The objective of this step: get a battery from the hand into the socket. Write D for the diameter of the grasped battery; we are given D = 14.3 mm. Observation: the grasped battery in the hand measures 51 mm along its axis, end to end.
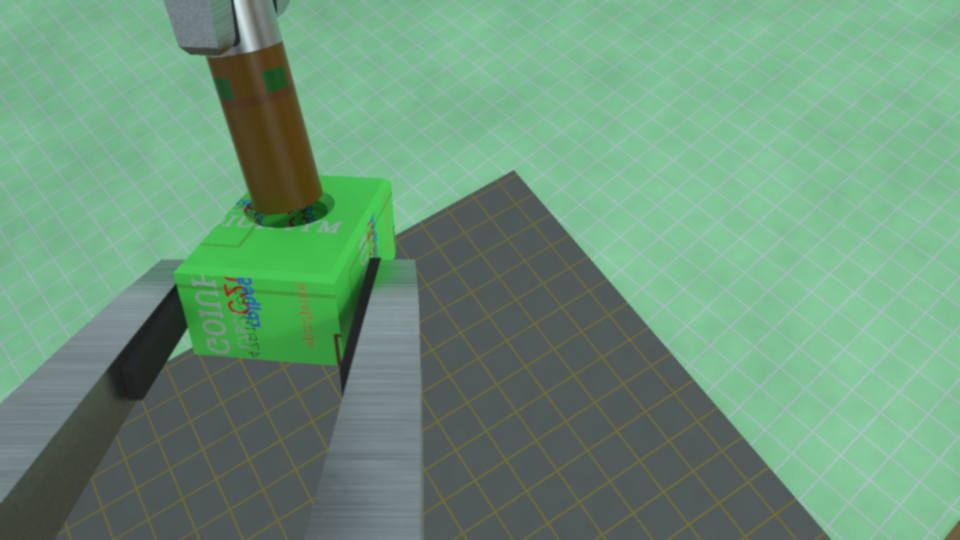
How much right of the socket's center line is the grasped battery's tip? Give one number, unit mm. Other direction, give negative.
0
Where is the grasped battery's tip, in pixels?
(289, 201)
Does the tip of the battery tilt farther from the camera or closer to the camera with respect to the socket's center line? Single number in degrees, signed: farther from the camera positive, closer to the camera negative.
-6
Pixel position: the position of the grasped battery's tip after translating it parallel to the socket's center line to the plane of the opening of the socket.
(289, 206)
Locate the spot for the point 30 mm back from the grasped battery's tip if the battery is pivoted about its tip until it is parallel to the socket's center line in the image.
(266, 53)
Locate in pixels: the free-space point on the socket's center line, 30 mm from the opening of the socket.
(267, 60)
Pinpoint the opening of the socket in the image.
(289, 206)
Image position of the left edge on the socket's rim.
(252, 211)
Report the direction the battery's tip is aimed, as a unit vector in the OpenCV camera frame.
[0.15, 0.88, 0.46]
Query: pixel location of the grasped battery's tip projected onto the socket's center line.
(289, 201)
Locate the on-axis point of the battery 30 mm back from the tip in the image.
(245, 52)
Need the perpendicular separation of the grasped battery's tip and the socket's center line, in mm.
0 mm
